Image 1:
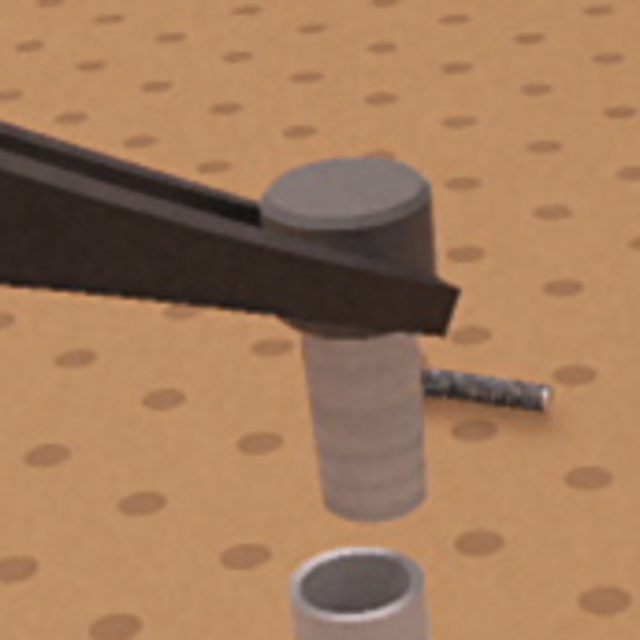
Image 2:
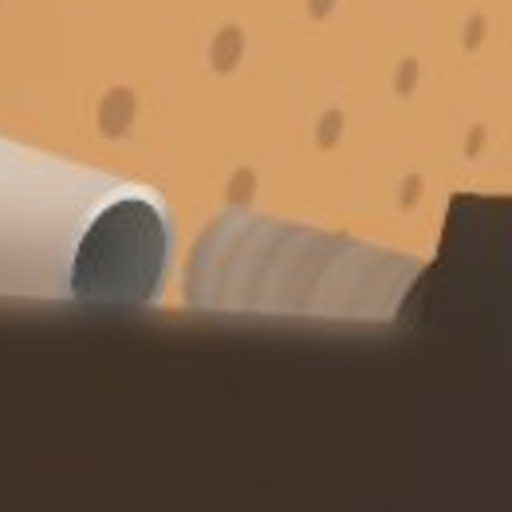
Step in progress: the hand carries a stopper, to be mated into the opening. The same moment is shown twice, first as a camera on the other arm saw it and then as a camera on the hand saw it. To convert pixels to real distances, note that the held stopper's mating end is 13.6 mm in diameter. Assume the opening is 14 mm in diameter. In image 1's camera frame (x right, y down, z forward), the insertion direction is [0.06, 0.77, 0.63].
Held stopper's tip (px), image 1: [374, 496]
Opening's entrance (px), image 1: [355, 583]
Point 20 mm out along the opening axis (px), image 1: [340, 439]
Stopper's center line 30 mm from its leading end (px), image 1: [352, 263]
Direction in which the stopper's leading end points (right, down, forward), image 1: [0.06, 0.77, 0.63]
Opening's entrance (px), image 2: [119, 264]
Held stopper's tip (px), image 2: [223, 267]
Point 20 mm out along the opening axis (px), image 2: [272, 322]
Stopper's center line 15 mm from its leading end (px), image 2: [345, 310]
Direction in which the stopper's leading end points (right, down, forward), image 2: [-0.87, -0.26, 0.41]
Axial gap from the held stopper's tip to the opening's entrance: 10 mm
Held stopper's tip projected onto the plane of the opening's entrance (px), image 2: [150, 240]
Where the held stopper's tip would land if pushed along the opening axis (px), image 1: [381, 566]

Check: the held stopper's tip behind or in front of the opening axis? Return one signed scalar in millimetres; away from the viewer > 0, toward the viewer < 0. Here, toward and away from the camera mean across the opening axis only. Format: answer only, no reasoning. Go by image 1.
3
